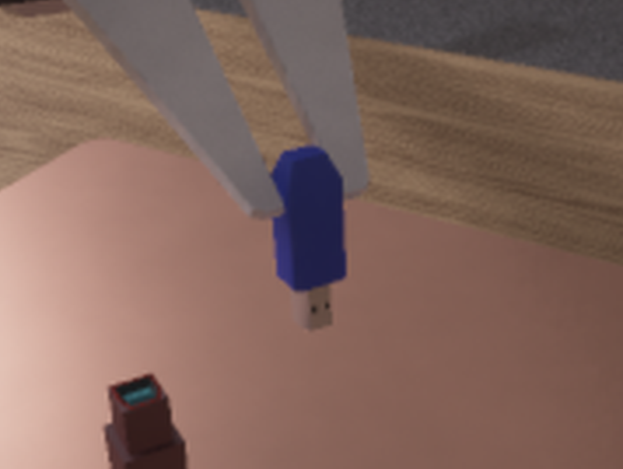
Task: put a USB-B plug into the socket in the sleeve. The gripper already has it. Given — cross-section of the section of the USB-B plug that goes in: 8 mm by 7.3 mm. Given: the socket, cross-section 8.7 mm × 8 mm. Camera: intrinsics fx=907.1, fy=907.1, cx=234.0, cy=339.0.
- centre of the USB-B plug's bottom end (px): (314, 322)
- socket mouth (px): (137, 391)
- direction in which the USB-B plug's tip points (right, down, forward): [0.10, 0.85, 0.51]
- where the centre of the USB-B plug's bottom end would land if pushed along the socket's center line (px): (314, 344)

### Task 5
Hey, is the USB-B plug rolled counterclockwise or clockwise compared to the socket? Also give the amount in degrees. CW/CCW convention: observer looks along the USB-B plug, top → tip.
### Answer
Can't tell exactly from this view: somewhere between 30° clockwise and 7° counterclockwise. A closer look or another angle would help.

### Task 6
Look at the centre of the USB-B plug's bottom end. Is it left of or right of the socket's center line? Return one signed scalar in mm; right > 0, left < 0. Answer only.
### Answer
42.0

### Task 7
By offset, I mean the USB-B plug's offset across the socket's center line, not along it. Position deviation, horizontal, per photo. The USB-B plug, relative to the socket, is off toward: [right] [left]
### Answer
Right

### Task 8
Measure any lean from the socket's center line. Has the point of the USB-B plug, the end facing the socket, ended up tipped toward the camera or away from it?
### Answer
Toward the camera

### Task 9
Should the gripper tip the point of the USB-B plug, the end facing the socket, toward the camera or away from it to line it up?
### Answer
Away from it

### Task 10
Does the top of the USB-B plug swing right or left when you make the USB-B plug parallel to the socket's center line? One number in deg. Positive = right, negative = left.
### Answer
3

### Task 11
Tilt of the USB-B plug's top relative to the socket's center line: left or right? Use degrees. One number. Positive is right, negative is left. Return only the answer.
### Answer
-3

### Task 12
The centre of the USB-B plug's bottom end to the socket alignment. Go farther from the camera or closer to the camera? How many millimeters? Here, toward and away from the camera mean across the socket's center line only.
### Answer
14.1 mm closer

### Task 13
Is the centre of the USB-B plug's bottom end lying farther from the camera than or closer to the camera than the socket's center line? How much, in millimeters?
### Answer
14.1 mm farther
